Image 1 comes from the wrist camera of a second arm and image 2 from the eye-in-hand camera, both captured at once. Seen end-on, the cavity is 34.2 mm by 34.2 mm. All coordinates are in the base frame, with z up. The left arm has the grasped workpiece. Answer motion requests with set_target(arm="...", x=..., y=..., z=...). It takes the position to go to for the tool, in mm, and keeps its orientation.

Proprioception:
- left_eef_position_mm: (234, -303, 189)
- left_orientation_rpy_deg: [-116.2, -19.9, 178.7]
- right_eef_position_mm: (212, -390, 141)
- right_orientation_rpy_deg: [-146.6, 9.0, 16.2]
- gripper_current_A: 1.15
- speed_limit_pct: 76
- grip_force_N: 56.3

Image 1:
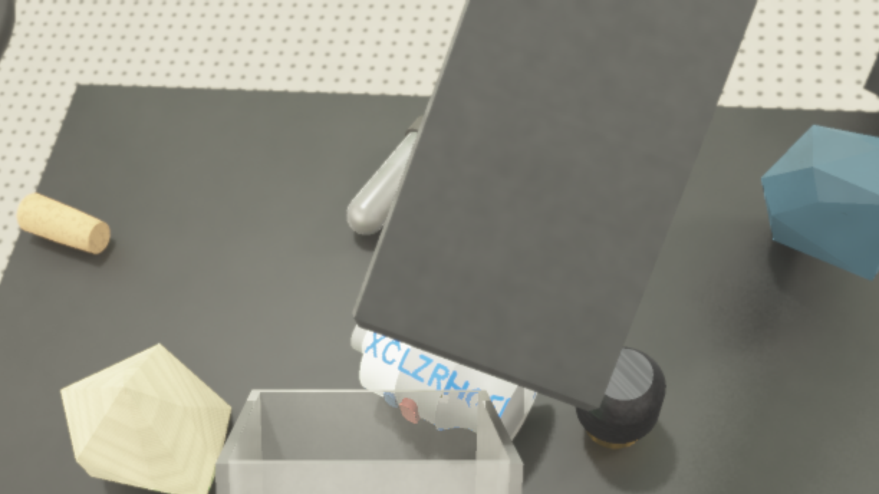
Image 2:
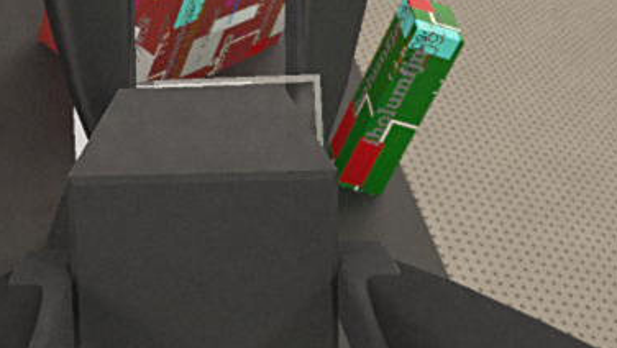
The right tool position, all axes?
(212, -390, 141)

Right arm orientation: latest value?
[-146.6, 9.0, 16.2]
